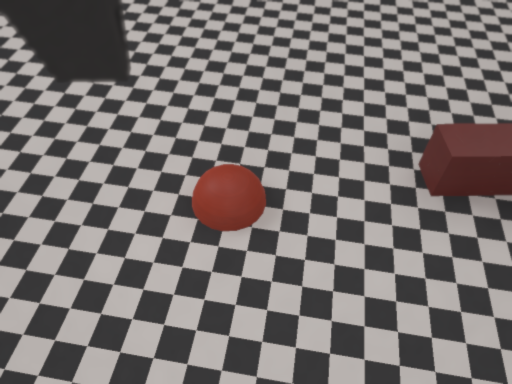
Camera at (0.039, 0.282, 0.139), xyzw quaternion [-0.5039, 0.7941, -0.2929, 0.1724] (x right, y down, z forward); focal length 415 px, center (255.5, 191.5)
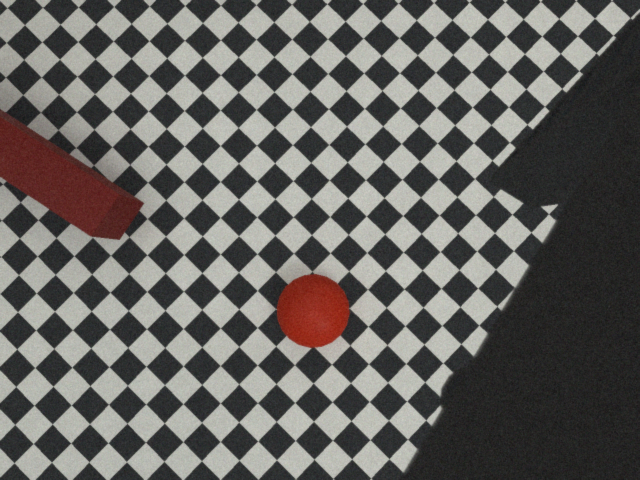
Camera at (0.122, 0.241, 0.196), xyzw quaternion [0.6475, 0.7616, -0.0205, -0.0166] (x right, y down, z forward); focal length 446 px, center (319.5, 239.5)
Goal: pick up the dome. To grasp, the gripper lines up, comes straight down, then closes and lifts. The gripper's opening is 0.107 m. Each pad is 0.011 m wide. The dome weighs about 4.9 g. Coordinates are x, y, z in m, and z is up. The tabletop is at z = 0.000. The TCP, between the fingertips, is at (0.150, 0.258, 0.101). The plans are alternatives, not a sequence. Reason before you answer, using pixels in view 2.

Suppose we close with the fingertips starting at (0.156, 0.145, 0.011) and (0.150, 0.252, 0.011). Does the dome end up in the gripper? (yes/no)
Open fingertips: (75, 307) and (333, 336)
Their height above the table: 0.011 m
Way in: a finger hits the dome at (335, 324).
Answer: no

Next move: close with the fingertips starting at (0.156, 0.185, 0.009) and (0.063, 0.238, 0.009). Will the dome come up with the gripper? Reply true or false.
Open fingertips: (172, 324) and (334, 126)
Their height above the table: 0.009 m
Way in: clear.
Between the pads: nothing. They close 0.024 m to the side of it.
Answer: false
